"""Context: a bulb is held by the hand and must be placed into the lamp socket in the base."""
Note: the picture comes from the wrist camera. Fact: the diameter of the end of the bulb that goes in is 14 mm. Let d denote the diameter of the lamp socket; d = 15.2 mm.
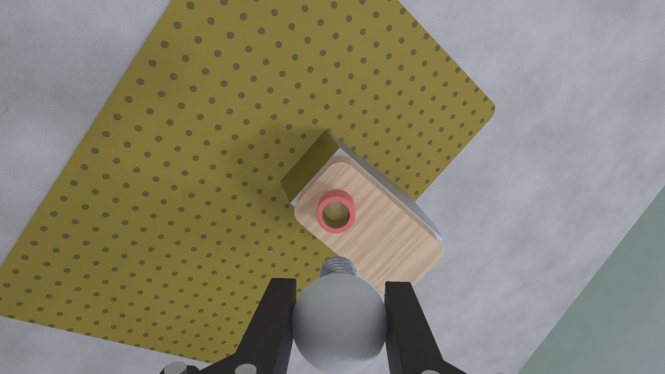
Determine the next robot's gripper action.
Tilt the bulb's rear end 2° left and 4° closer to the camera, pivoting on its leading end. Move the bulb 2.4 mm left. Then guide it straight in.
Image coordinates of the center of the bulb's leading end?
(338,271)
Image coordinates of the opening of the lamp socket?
(336,215)
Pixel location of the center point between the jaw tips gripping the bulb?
(340,303)
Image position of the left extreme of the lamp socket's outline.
(322,214)
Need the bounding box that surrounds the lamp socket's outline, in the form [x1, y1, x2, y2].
[322, 201, 350, 228]
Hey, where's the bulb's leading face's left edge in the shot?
(320,270)
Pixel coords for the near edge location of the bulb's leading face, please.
(339,255)
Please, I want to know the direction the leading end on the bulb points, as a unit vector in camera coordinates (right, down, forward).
[0.00, -0.32, 0.95]
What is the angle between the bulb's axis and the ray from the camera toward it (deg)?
30
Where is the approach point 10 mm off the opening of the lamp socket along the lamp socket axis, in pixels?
(335,221)
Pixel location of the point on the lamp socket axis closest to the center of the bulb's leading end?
(332,270)
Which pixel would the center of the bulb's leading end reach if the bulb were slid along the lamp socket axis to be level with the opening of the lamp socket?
(340,215)
